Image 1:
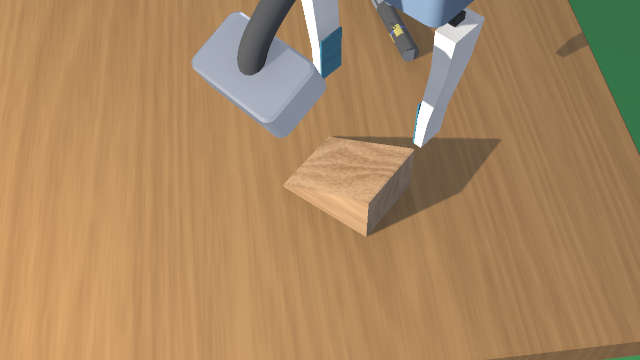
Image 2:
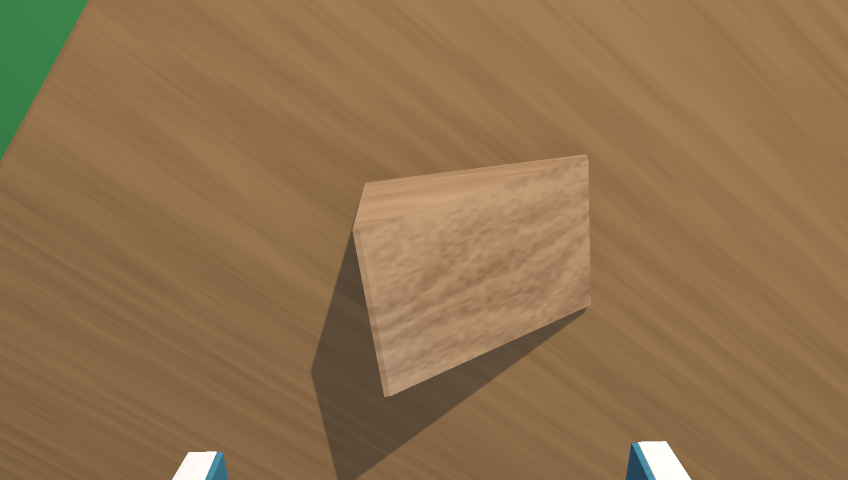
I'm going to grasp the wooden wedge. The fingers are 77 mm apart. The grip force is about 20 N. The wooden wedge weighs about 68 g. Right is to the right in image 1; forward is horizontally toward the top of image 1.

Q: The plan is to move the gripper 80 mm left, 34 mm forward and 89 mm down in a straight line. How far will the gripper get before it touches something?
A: All the way
